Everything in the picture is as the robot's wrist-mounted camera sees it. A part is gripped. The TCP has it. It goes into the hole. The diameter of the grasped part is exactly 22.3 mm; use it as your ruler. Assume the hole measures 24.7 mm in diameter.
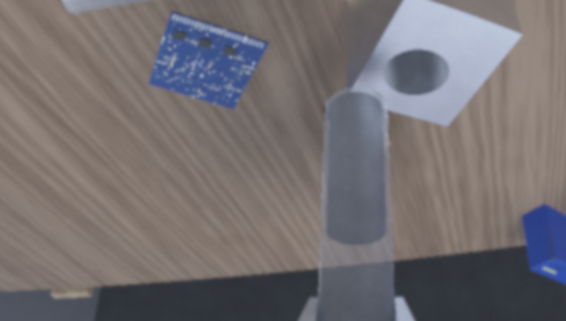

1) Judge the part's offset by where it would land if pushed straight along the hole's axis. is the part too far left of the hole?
yes
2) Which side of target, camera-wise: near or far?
Far.
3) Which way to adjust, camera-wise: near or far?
Near.
